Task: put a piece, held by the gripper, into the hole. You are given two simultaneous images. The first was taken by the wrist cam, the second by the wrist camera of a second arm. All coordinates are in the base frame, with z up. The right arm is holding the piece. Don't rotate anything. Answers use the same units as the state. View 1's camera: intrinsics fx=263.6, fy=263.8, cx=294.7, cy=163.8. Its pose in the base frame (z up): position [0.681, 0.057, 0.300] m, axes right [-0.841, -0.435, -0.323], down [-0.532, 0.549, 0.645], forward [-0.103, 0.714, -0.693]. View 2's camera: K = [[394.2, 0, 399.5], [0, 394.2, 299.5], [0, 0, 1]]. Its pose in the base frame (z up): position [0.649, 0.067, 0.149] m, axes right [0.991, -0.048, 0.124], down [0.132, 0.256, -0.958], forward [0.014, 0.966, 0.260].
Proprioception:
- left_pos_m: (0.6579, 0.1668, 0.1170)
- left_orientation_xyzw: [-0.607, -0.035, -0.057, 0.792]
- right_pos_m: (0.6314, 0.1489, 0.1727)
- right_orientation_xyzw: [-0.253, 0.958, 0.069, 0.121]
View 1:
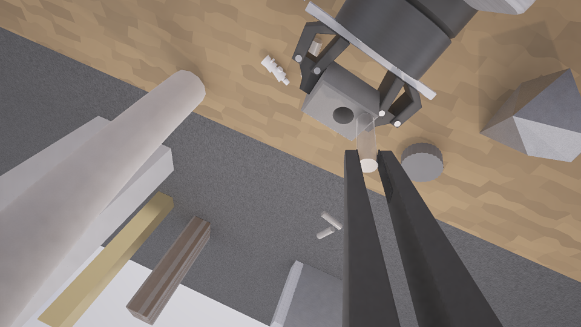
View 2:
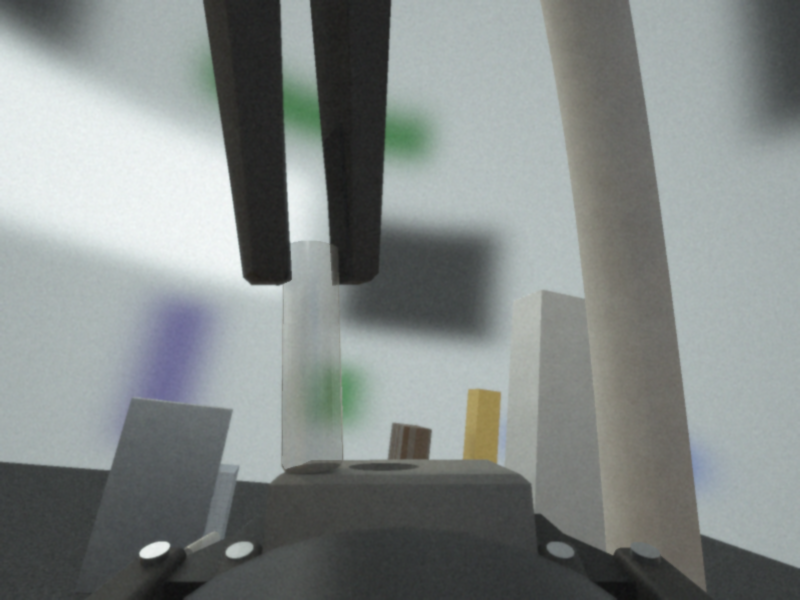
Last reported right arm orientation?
[-0.253, 0.958, 0.069, 0.121]
